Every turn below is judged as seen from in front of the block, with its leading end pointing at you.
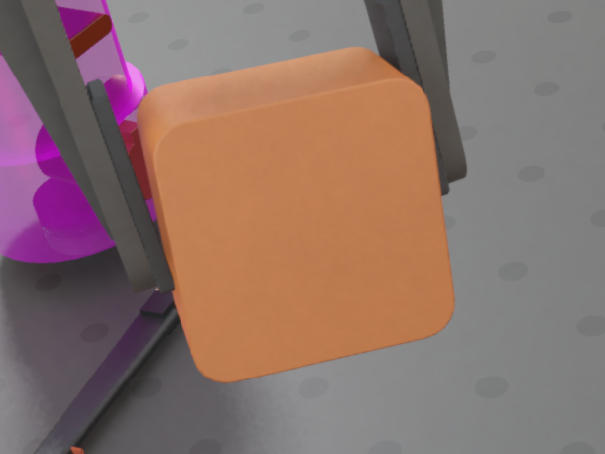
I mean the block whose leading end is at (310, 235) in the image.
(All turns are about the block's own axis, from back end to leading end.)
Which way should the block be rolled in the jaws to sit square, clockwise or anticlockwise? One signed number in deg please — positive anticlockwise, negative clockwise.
7
